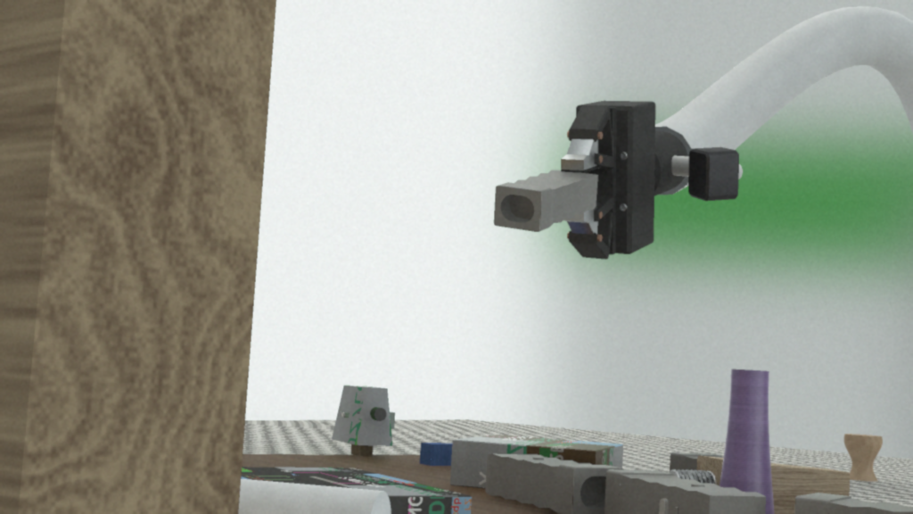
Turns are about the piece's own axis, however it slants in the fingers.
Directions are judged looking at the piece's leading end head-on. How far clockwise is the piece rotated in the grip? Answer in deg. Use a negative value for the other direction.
4
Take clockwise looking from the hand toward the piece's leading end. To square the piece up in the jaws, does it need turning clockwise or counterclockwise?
Clockwise
